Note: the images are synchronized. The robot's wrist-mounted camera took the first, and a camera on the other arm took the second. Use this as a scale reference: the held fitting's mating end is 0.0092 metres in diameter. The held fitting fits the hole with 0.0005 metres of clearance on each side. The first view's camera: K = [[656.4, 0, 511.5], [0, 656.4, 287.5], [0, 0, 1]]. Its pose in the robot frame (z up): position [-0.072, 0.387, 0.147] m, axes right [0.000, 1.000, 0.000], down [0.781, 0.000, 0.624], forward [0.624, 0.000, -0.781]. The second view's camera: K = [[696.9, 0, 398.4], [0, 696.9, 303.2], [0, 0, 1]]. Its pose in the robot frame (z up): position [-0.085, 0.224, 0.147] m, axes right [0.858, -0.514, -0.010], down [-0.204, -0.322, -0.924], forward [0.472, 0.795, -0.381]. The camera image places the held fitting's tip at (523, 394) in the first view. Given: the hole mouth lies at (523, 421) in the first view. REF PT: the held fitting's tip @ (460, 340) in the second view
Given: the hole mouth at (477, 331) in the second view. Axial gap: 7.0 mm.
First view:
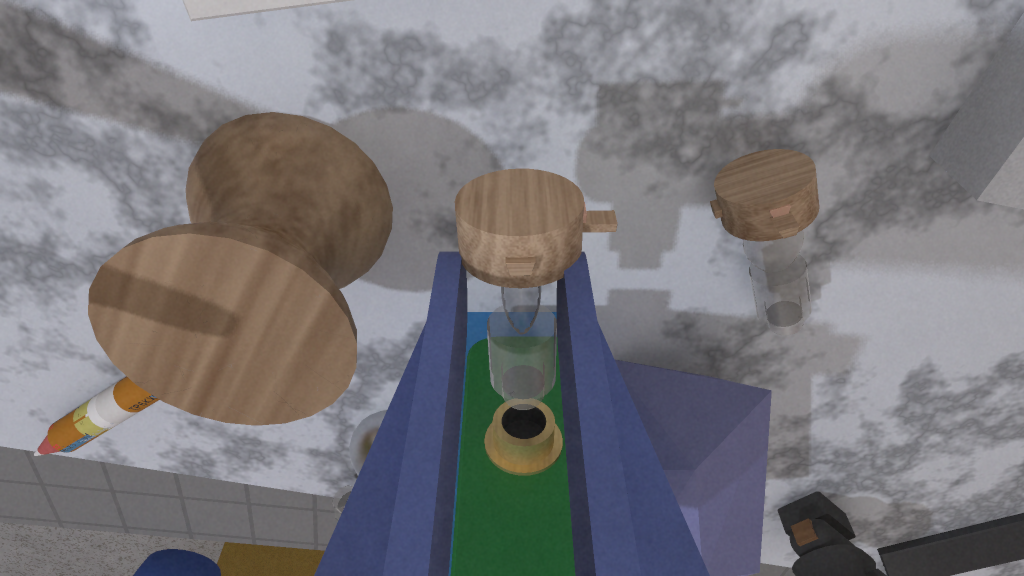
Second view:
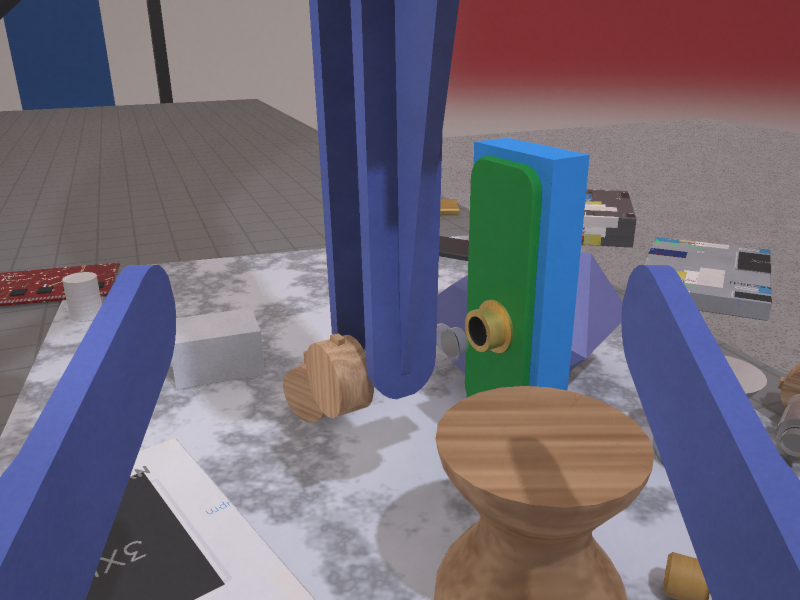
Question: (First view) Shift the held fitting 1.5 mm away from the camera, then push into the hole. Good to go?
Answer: No. That move goes the wrong way. Shift the held fitting 1.5 mm towards the camera. Then push it straight in.
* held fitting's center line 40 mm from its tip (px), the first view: (520, 245)
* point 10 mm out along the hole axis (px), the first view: (524, 390)
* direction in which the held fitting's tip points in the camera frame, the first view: [0.02, 0.78, 0.62]
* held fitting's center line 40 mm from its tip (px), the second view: (351, 372)
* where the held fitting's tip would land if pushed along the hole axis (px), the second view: (477, 335)
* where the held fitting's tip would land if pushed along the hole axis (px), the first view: (523, 415)

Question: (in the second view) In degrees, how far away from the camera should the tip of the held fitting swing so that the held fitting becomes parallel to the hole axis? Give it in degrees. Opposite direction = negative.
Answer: -1.3
